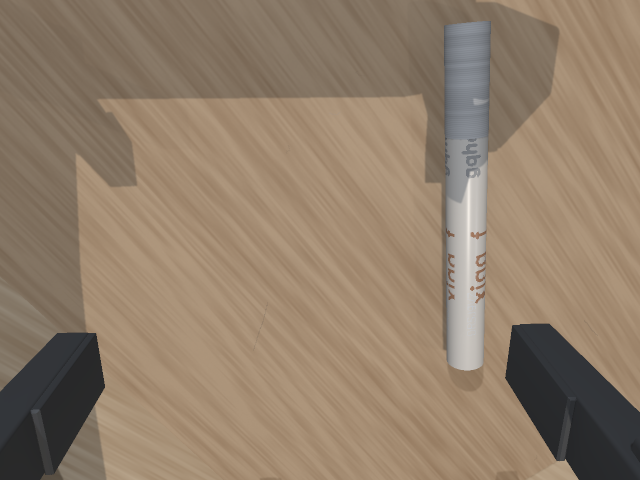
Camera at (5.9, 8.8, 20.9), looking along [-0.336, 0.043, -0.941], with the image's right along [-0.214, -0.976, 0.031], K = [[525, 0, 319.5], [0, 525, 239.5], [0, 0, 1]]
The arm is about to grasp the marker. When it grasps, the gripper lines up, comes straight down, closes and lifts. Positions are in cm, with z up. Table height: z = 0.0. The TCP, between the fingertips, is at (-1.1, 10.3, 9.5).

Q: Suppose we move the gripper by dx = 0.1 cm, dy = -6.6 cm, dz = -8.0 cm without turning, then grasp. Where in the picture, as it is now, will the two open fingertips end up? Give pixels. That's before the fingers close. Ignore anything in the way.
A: (339, 208) and (598, 205)

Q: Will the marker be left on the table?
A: Yes

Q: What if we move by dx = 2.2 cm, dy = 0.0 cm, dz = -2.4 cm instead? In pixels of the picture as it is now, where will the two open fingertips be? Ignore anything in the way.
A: (104, 243) and (468, 238)

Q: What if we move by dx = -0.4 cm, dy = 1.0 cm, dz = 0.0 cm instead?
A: (69, 380) and (471, 371)

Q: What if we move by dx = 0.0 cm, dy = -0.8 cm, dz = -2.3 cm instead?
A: (157, 310) and (507, 303)

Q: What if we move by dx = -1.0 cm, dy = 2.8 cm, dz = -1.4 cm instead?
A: (35, 381) and (395, 373)
